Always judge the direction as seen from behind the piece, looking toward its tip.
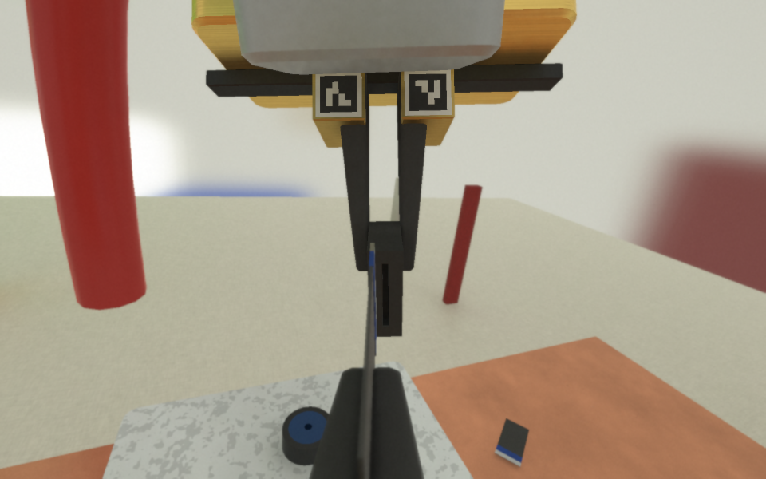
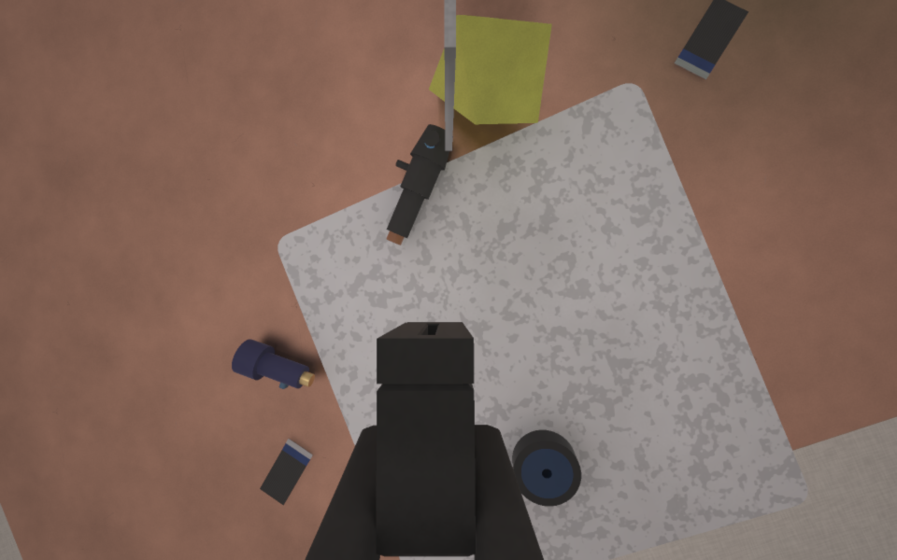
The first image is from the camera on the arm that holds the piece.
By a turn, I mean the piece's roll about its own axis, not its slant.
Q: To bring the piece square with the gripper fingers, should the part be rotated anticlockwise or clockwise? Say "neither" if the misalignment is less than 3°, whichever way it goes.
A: neither
